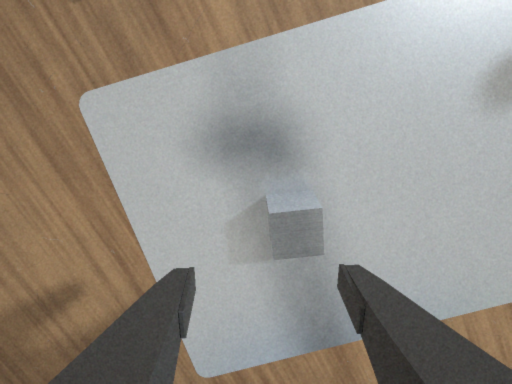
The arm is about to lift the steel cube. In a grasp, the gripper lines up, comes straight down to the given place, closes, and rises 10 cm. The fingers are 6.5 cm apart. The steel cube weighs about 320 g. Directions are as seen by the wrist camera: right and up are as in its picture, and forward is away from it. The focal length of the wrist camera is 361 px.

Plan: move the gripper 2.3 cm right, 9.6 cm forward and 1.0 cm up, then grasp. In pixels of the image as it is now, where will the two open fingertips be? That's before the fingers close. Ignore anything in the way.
[250, 232] and [340, 231]

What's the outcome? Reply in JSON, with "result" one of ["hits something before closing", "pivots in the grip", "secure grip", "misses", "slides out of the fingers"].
{"result": "secure grip"}

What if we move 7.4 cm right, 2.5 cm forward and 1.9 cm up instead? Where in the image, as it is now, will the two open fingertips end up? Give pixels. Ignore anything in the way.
[344, 229] and [466, 227]

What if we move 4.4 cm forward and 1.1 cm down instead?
[208, 279] and [320, 276]

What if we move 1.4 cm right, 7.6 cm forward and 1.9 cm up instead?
[236, 222] and [333, 221]

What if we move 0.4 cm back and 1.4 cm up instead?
[193, 247] and [339, 245]

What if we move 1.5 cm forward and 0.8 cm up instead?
[200, 254] and [330, 251]

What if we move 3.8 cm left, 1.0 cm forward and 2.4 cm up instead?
[119, 223] and [254, 221]

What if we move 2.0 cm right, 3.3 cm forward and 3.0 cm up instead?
[241, 208] and [359, 206]

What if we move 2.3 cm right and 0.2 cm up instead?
[245, 272] and [387, 270]
